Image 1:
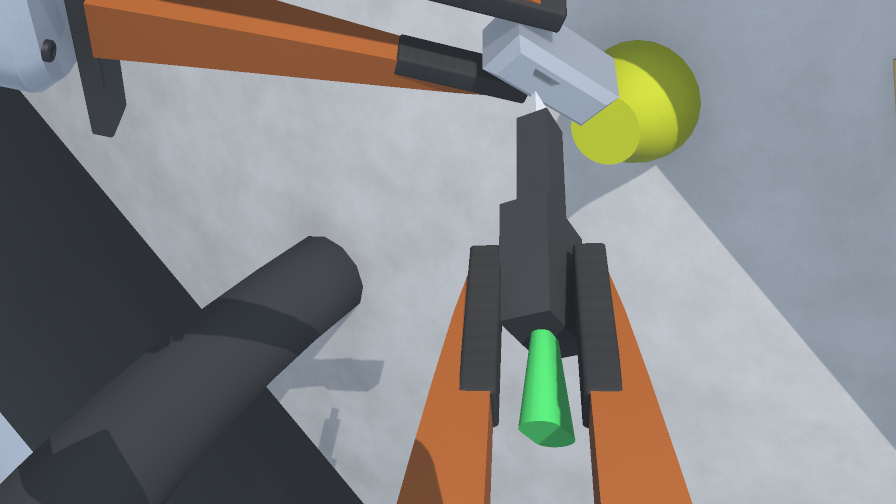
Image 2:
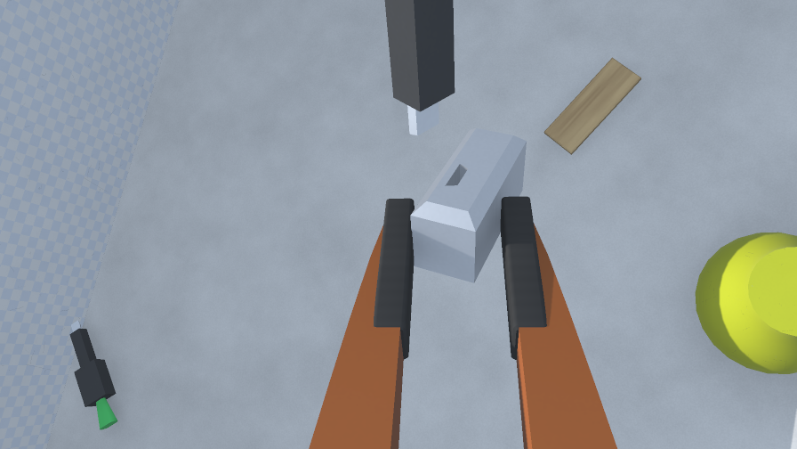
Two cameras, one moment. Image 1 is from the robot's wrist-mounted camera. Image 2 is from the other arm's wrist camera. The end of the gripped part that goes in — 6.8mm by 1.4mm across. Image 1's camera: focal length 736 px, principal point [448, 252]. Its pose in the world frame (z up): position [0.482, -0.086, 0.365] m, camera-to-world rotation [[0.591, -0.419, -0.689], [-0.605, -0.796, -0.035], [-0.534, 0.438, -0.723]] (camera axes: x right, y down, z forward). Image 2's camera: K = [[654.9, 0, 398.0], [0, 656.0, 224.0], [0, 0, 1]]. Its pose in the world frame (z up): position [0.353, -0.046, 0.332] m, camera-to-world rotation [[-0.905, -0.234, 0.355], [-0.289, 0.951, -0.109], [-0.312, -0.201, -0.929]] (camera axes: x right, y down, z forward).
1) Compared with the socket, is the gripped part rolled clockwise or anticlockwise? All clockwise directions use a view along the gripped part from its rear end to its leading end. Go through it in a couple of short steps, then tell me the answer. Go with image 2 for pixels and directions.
Across its leading end, its midline runs from [412, 135] to [438, 121]
Matched to the socket, that would run from [418, 138] to [432, 118]
So it's rolled about 24° clockwise
Answer: Clockwise
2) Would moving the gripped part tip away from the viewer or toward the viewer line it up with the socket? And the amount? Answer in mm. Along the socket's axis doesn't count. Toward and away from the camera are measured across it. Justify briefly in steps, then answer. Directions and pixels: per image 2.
Image 2: leading end at [425, 128], socket at [457, 175]
Image 1: leading end at [539, 101], socket at [544, 78]
Let g be the gap along the axis, d the offset away from image 2's camera, and s the offset to the right in image 2
s ≈ -6.0 mm
In image 2 it looks 8.7 mm out along the axis: 0.81 g + 0.59 d + 0.02 s = 8.7
In image 1 it looks -1.6 mm across the axis (right is positive): 0.92 d - 0.39 s = -1.6
Solving: g = 14.0 mm, d = -4.3 mm
Answer: 4.3 mm away
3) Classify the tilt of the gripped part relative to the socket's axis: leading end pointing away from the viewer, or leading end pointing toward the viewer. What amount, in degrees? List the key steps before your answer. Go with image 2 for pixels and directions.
If it were straight, the gripped part would be seen about 58° from end-on
It's seen about 56° from end-on
Its rear end leans 58 - 56 = 2° toward the viewer, so its leading end points away from the viewer
Answer: 2 degrees away
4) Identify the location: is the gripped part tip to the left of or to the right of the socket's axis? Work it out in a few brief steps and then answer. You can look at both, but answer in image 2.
Leading end at [425, 128], socket at [457, 175]
Gap along the axis ≈ 13.9 mm
Pushed straight in, it lands at [427, 188]
Its miss has a component of 30.1 px to the left
Scale that way ≈ 5.02 px/mm
Offset = 30.1 / 5.02 = 6.0 mm
Answer: Left
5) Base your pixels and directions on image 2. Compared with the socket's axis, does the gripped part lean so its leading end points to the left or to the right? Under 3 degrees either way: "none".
none
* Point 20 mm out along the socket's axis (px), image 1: [549, 143]
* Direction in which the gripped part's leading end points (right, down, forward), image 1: [0.05, -0.83, 0.55]
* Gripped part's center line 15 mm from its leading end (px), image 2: [421, 53]
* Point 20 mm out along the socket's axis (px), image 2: [458, 86]
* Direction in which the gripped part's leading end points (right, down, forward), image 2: [0.07, 0.74, 0.67]
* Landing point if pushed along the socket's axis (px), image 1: [536, 57]
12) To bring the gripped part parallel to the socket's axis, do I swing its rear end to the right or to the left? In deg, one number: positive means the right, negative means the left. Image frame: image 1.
1
